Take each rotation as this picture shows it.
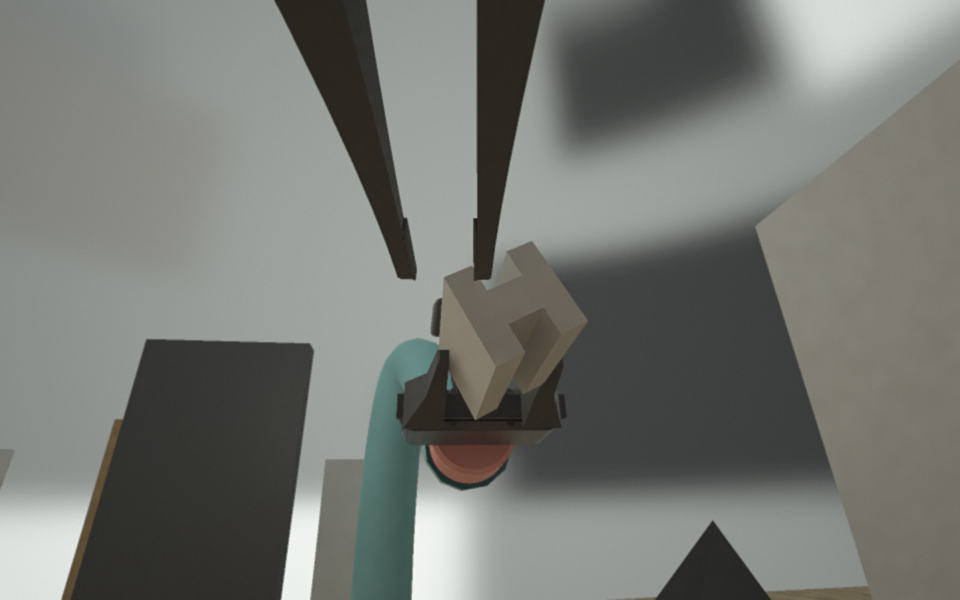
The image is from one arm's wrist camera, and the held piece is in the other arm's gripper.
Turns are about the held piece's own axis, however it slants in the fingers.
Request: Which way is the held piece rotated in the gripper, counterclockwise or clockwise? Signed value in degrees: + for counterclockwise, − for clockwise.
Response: 27

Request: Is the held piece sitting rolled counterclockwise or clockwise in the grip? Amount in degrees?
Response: counterclockwise, 27 deg
